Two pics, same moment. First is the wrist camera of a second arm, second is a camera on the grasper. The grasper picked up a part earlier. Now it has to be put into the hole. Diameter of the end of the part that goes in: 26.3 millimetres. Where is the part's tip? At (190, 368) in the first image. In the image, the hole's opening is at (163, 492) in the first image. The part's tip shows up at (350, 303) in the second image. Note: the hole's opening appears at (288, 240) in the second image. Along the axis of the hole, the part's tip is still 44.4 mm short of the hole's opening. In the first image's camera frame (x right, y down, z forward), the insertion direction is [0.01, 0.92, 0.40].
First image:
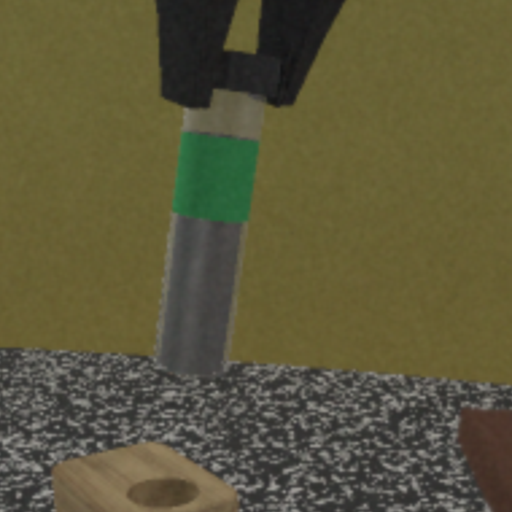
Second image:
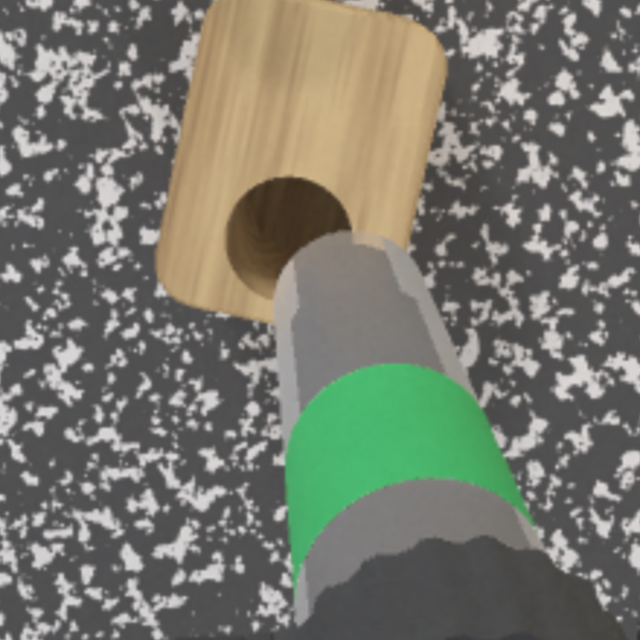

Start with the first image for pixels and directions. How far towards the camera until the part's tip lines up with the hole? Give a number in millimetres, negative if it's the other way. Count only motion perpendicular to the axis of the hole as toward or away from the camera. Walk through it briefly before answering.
The first image: tip at (190, 368), hole at (163, 492)
The second image: tip at (350, 303), hole at (288, 240)
Let g be the gap along the axis, d the offset away from the first image's camera, and s the offset to the right in the first image
s ≈ 11.0 mm
In the first image it looks 43.7 mm out along the axis: 0.91 g + 0.41 d - 0.01 s = 43.7
In the second image it looks 7.0 mm out along the axis: 0.22 g - 0.9 d + 0.38 s = 7.0
Solving: g = 44.6 mm, d = 7.8 mm
Answer: +7.8
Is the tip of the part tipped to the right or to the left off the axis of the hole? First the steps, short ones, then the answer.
Tip at (190, 368)
50 mm back along its center line: (208, 230)
If it were straight, that would be at (187, 228)
The difference has a component of 21.2 px to the right
At about 2.93 px/mm, that's 21.2 / 2.93 = 7.2 mm
Its tail end leans asin(7.2 / 50) = 8° that way, so its tip points to the left
Answer: left
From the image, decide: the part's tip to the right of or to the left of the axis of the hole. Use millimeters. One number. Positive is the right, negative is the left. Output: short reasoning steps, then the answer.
Tip at (190, 368), hole at (163, 492)
Gap along the axis ≈ 44.4 mm
Pushed straight in, it lands at (193, 482)
Its miss has a component of 29.9 px to the right
Scale that way ≈ 2.71 px/mm
Offset = 29.9 / 2.71 = 11.0 mm
Answer: +11.0
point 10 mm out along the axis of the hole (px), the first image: (162, 467)
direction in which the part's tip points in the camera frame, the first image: [-0.13, 0.91, 0.40]
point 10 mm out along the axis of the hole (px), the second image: (285, 250)
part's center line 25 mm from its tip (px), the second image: (365, 363)
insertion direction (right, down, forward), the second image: [0.02, -0.08, 1.00]
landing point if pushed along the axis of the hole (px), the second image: (353, 246)
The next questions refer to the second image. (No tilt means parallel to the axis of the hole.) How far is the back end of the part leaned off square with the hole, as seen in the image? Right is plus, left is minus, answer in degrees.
6°
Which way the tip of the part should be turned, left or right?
It should be turned to the right.
